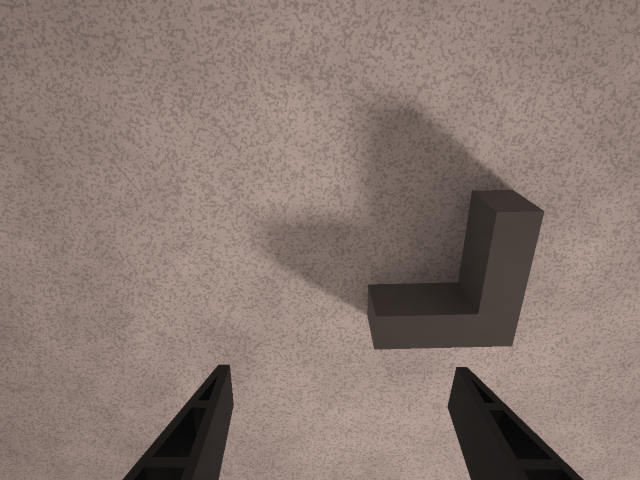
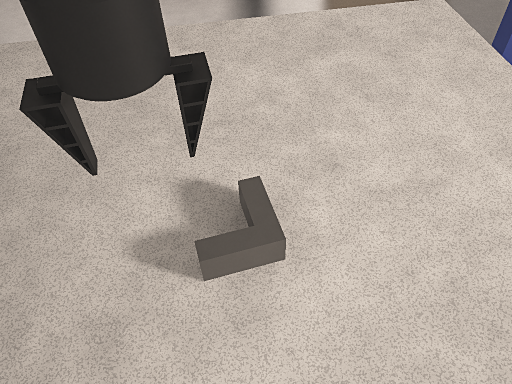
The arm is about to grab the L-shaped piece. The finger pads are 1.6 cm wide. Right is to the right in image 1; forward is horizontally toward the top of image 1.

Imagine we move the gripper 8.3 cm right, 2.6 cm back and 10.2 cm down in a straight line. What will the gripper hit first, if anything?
The L-shaped piece
